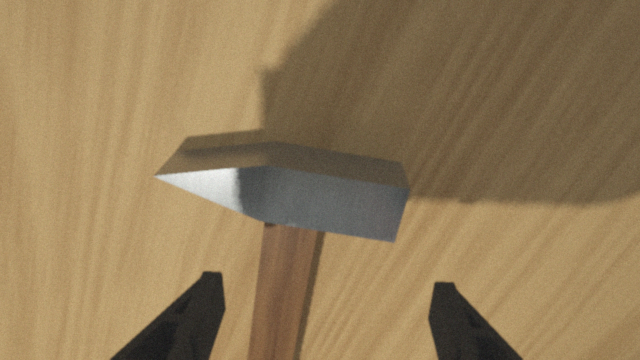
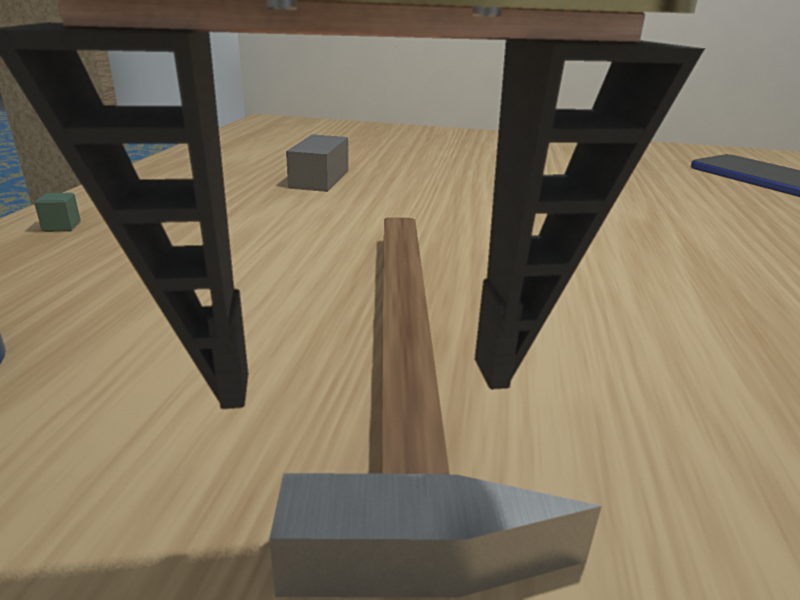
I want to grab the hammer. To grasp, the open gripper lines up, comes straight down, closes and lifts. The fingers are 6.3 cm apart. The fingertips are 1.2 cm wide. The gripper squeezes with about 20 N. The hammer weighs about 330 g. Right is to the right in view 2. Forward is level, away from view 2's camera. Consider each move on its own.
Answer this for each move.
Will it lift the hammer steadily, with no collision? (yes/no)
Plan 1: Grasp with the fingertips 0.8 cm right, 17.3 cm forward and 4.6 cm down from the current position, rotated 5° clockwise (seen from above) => no
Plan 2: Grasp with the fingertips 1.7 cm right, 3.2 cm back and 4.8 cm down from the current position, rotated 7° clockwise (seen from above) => no
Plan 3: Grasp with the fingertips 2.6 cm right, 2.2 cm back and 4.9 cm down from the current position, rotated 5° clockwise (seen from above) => no
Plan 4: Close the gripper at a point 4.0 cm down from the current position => yes
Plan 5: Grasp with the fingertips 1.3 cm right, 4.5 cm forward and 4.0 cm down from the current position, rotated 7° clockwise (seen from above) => yes
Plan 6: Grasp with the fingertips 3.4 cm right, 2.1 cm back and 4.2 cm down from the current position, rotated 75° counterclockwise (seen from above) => yes
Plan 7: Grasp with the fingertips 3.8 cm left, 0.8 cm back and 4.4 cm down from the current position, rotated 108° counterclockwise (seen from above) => no
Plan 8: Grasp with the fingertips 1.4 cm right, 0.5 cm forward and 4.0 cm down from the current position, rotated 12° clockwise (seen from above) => yes
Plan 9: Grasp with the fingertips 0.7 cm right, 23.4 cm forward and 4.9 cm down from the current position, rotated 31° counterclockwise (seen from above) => no
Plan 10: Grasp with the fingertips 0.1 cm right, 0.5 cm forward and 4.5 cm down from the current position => yes
